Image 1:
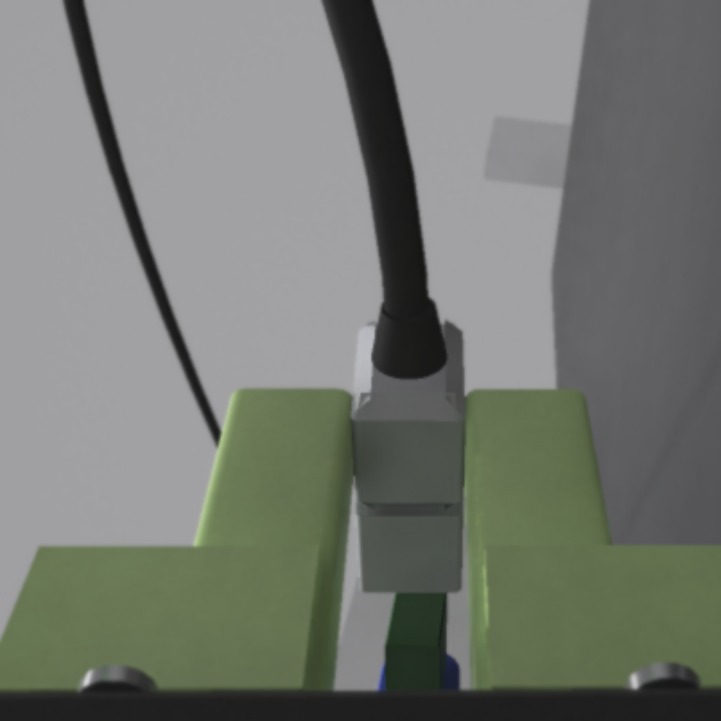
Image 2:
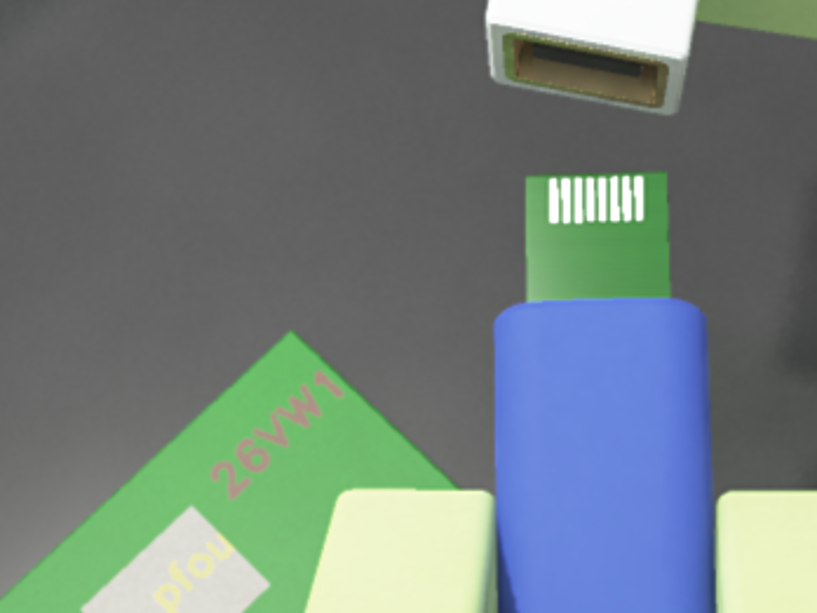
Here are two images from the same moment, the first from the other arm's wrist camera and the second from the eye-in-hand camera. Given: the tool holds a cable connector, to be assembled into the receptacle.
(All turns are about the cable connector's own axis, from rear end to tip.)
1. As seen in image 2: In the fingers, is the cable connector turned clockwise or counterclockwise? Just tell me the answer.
counterclockwise
